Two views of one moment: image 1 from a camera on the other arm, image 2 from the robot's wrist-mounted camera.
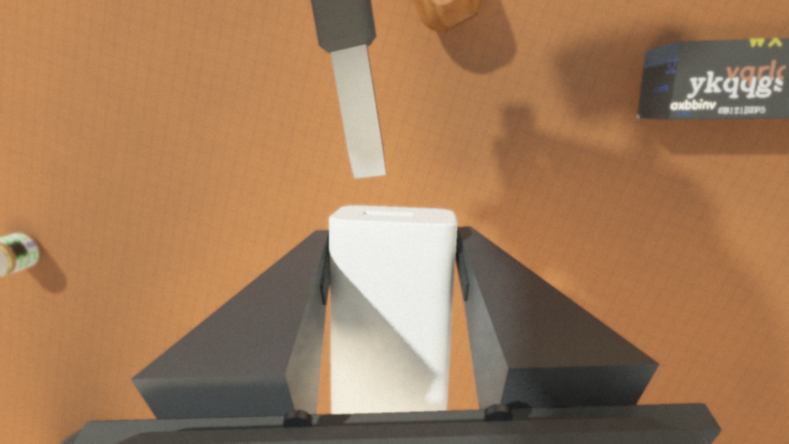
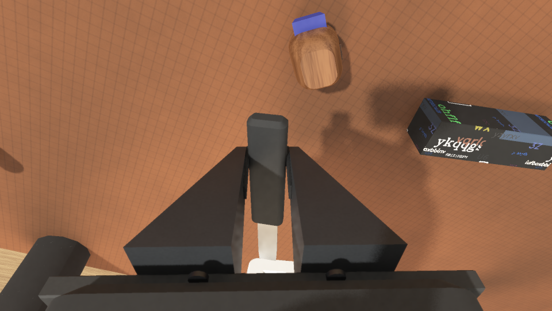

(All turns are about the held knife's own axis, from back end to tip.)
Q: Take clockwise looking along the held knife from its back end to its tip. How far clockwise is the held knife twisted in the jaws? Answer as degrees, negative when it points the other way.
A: +11

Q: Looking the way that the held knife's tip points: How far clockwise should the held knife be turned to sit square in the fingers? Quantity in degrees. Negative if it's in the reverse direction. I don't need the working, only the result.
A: -11

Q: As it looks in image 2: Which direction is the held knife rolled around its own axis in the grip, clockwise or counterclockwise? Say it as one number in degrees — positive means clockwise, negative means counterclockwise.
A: +11
